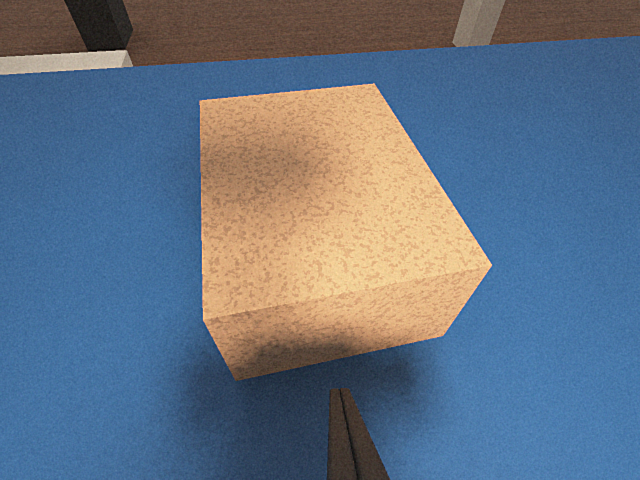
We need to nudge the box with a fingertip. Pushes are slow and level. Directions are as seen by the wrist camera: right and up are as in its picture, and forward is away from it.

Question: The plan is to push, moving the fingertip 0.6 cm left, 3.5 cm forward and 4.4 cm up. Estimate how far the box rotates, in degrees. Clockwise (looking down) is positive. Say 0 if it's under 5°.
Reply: 0

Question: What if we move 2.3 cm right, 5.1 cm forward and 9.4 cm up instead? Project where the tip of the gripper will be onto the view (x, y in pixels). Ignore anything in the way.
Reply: (381, 150)
